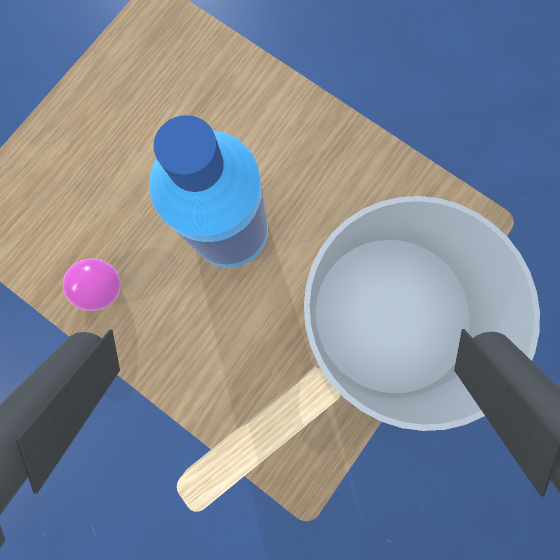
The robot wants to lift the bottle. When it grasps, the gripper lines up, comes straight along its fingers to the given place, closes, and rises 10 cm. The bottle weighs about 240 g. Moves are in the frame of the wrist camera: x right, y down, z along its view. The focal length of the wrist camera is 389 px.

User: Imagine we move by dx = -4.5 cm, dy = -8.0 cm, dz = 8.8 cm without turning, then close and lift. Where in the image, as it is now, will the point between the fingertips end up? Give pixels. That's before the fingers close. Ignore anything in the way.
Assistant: (192, 154)

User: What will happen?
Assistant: It's held firmly, and lifts cleanly.

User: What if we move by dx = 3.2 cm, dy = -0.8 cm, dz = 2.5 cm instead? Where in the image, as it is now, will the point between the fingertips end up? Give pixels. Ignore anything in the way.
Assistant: (382, 312)

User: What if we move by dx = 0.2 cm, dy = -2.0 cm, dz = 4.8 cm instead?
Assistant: (290, 275)

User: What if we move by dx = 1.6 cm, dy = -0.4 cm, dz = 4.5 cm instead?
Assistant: (326, 318)

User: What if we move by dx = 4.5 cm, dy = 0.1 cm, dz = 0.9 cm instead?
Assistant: (441, 349)

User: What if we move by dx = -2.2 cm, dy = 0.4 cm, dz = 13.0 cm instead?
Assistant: (245, 317)

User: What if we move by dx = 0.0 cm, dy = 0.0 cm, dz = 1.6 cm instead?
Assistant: (285, 341)

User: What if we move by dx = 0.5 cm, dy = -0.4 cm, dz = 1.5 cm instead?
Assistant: (301, 326)
